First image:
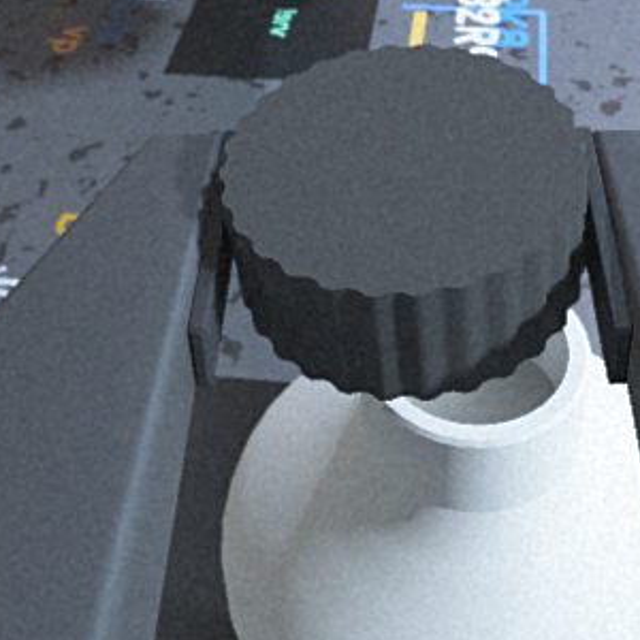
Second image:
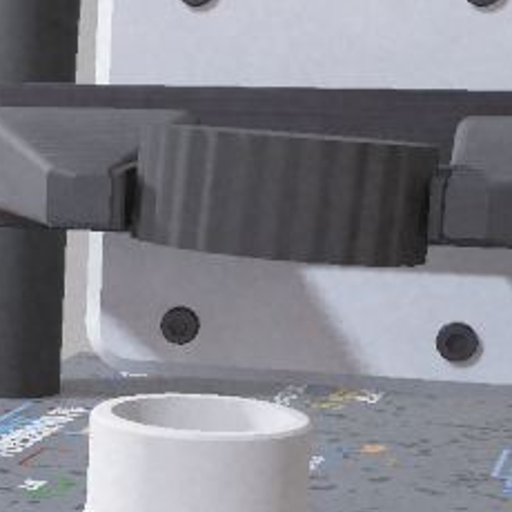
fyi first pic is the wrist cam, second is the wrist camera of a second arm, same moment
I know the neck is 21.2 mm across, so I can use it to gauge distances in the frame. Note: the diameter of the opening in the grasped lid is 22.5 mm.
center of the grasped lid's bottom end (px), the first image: (411, 256)
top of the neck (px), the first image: (473, 345)
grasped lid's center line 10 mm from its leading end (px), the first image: (402, 165)
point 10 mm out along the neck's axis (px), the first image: (476, 267)
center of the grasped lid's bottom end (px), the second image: (274, 248)
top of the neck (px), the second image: (200, 413)
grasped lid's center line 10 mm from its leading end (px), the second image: (286, 146)
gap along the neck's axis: 16 mm
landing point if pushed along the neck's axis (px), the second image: (265, 409)
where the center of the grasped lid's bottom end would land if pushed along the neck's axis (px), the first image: (412, 387)
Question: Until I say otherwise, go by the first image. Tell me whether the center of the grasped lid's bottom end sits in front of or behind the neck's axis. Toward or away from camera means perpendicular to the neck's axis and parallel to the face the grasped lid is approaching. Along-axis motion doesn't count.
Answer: in front
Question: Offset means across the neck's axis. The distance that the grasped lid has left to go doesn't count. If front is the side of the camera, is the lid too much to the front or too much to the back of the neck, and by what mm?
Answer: Too much to the front, 5 mm.
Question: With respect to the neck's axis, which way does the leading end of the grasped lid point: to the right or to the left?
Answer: right
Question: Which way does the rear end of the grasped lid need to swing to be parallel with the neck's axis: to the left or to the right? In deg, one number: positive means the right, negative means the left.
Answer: 3
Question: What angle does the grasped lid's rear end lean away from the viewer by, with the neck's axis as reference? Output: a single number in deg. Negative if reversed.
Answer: -2
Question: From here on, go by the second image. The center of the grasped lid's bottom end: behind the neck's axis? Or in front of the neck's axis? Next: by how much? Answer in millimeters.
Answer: behind, 4 mm
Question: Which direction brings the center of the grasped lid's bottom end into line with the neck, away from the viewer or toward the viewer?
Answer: toward
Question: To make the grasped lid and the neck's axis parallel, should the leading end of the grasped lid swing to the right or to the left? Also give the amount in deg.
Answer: right, 3°
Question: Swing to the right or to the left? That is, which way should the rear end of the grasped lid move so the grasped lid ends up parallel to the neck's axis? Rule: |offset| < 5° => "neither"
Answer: neither
